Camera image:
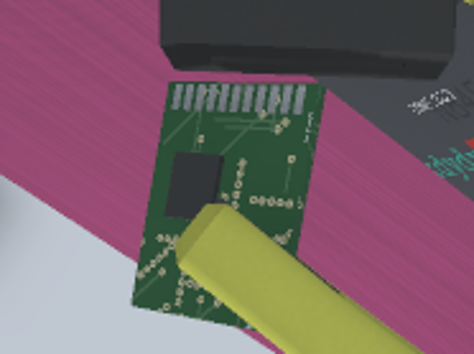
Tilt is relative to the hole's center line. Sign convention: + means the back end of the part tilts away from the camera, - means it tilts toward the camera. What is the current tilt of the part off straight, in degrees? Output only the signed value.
-3

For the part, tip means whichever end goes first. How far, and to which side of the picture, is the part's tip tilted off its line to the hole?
8° to the right

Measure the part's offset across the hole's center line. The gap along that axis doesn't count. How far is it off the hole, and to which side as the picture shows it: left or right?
8 mm to the left

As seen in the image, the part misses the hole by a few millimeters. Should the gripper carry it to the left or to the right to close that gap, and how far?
To the right, 8 mm
